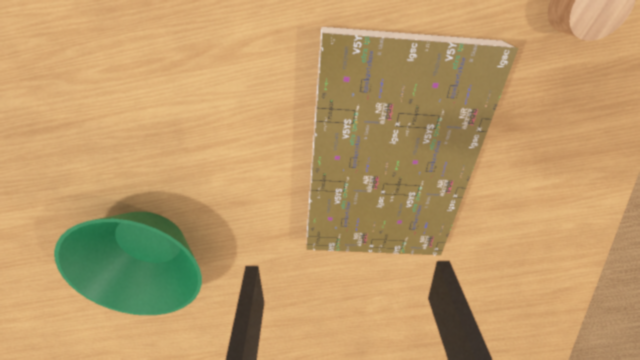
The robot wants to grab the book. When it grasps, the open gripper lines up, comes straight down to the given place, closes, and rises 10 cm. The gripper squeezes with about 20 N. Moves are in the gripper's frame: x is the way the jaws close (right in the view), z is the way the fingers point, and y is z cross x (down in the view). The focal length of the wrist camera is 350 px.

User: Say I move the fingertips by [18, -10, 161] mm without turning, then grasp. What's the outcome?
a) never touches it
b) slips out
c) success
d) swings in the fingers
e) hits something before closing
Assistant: e

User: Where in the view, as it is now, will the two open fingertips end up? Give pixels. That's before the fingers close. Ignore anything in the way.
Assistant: [309, 104] and [397, 102]

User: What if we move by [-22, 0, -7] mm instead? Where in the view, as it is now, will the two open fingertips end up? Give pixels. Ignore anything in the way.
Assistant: [201, 299] and [378, 294]

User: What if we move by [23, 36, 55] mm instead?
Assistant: [320, 247] and [435, 244]
